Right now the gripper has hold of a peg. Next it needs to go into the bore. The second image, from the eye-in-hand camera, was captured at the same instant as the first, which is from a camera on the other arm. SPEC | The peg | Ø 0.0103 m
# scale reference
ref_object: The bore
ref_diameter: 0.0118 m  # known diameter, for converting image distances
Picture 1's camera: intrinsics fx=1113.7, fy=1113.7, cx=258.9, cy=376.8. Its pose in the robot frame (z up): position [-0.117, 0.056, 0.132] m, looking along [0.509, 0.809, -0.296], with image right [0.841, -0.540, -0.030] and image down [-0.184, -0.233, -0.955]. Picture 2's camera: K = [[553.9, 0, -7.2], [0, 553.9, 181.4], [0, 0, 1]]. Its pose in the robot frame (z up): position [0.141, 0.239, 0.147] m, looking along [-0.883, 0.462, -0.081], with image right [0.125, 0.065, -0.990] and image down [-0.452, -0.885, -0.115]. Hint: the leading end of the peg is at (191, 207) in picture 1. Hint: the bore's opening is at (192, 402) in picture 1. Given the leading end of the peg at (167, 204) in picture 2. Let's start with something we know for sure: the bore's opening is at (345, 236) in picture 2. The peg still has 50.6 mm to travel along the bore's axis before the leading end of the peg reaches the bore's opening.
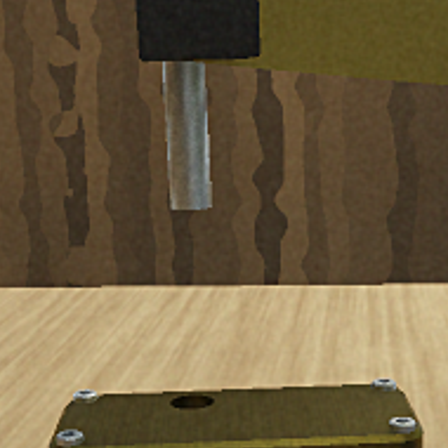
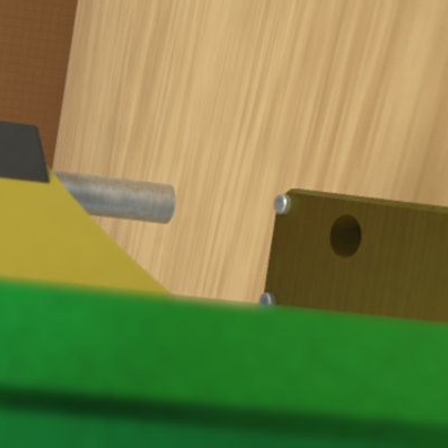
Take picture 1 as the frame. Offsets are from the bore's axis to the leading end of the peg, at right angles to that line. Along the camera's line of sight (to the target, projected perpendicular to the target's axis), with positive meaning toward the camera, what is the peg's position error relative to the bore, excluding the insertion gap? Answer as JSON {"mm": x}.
{"mm": -3.1}

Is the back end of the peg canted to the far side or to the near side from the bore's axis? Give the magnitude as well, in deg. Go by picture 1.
0°

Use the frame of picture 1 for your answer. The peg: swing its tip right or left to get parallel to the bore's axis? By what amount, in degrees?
0°

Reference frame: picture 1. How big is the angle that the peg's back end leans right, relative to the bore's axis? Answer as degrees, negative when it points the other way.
0

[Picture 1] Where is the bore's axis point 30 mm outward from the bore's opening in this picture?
(186, 290)

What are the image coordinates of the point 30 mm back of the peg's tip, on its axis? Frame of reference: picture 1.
(184, 84)

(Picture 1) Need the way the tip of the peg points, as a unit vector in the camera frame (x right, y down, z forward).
[0.04, 0.96, 0.29]

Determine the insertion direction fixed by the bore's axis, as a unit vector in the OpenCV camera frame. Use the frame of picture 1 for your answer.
[0.03, 0.95, 0.30]

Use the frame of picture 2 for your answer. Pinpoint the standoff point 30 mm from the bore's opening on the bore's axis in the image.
(238, 224)

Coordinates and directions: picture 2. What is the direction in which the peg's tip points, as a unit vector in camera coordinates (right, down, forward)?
[0.99, 0.12, 0.07]

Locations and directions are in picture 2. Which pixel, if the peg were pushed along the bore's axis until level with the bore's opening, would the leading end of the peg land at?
(352, 225)

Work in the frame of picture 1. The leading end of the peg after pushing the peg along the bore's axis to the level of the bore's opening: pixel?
(200, 397)
